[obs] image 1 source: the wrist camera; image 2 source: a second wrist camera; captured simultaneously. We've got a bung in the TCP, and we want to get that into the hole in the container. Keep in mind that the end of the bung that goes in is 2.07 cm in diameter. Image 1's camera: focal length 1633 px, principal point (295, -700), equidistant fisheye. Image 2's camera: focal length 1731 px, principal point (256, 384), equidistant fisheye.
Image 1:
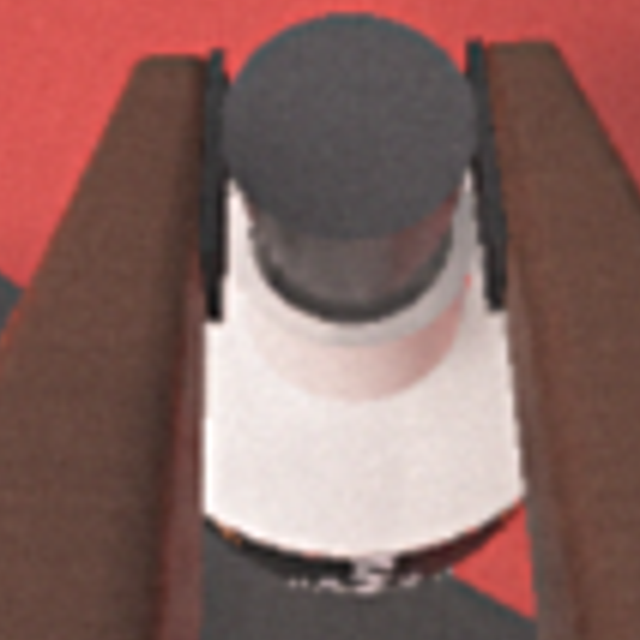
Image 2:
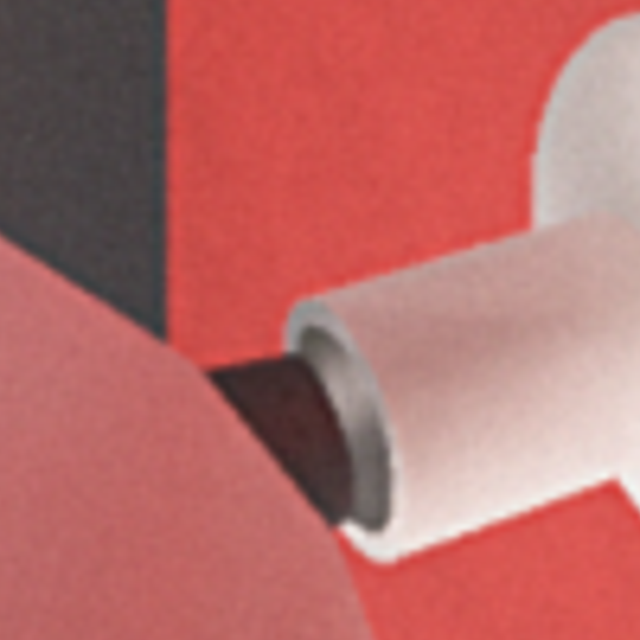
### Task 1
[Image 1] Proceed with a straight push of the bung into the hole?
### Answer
Yes. It's lined up and straight, so guide it straight in.
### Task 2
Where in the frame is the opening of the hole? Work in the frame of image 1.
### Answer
(350, 232)
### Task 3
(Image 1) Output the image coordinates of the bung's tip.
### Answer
(352, 225)
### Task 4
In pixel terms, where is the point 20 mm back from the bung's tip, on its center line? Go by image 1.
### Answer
(350, 166)
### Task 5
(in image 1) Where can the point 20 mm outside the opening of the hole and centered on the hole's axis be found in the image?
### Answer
(348, 175)
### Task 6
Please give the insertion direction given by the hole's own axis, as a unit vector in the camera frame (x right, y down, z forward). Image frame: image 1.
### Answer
[0.04, 0.76, 0.65]
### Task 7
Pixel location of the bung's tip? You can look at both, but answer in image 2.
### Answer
(315, 438)
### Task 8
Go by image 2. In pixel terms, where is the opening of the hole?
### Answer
(342, 430)
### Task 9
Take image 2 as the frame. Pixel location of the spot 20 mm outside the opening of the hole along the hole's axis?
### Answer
(148, 495)
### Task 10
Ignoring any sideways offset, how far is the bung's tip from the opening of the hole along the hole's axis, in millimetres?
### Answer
3 mm
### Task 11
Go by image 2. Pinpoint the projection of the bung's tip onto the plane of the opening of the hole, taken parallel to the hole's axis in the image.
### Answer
(342, 429)
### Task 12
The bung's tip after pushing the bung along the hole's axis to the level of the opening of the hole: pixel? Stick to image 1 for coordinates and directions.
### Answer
(352, 233)
